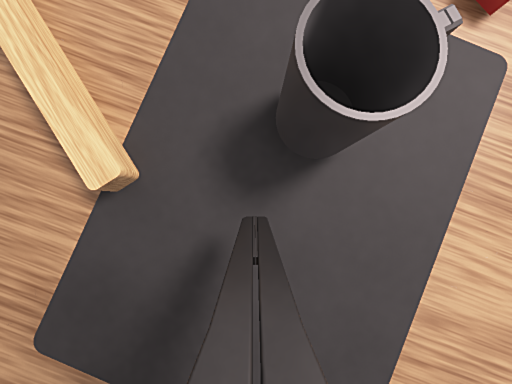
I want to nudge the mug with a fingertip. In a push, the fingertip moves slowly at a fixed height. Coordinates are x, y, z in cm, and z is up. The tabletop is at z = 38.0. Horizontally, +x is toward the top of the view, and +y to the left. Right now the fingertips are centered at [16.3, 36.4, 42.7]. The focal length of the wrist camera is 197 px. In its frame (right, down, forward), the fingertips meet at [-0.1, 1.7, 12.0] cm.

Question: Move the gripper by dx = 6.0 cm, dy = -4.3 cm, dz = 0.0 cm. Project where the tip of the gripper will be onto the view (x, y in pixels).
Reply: [324, 122]

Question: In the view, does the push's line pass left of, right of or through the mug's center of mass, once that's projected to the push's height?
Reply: Through it

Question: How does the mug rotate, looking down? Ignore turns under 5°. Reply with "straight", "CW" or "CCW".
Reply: straight
